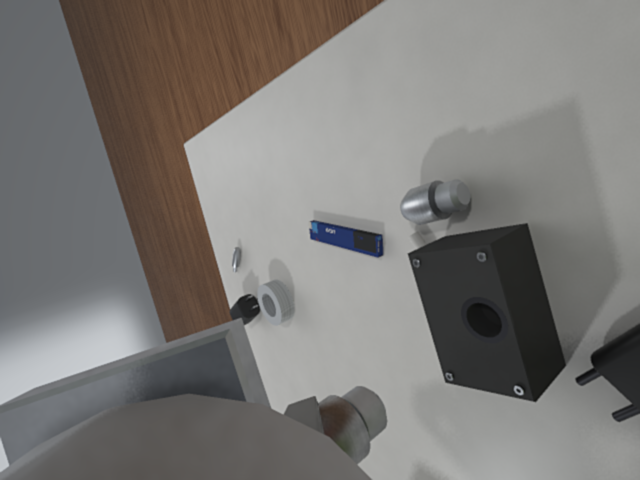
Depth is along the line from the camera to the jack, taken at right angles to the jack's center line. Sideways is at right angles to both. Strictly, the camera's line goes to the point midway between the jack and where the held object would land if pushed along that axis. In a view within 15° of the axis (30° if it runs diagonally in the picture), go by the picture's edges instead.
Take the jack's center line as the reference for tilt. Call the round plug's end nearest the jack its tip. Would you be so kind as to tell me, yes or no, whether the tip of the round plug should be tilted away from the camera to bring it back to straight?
No
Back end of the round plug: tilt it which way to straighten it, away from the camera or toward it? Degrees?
Away from the camera, 3°
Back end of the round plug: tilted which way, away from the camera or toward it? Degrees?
Toward the camera, 3°
